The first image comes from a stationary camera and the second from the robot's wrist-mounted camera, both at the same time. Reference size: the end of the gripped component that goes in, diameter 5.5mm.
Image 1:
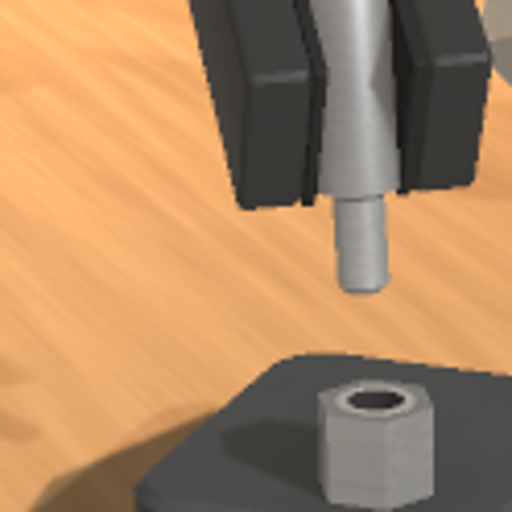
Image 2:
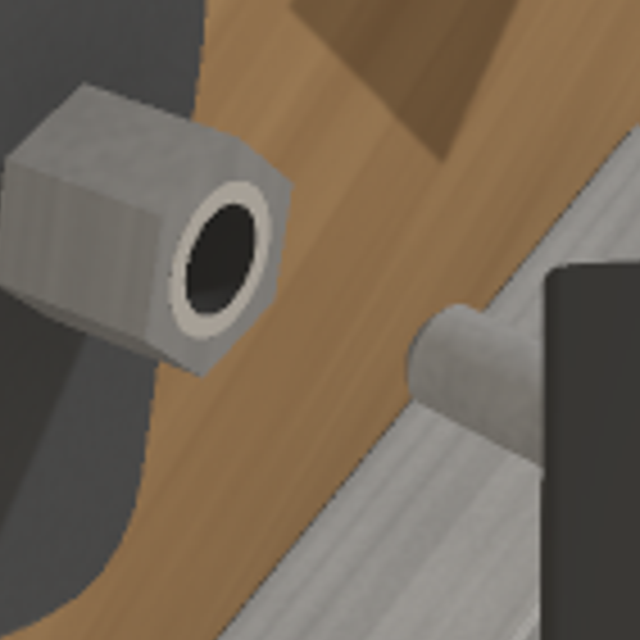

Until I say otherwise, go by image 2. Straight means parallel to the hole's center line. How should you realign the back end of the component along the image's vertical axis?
Tilt it up
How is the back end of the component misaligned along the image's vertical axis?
Tilted down
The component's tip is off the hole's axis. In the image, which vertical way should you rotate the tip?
Down
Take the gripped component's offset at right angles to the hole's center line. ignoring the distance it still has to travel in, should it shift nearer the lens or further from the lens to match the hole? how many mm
nearer the lens, 1 mm
